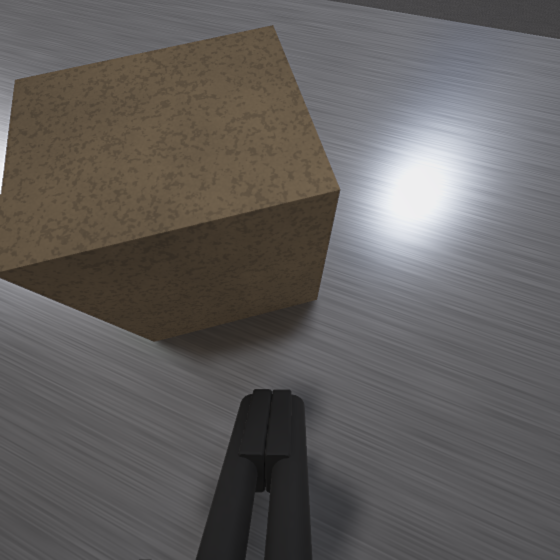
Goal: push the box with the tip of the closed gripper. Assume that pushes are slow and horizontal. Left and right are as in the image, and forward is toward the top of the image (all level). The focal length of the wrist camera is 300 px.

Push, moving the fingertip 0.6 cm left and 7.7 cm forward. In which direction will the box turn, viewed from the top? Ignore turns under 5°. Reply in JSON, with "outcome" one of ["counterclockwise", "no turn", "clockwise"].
{"outcome": "counterclockwise"}
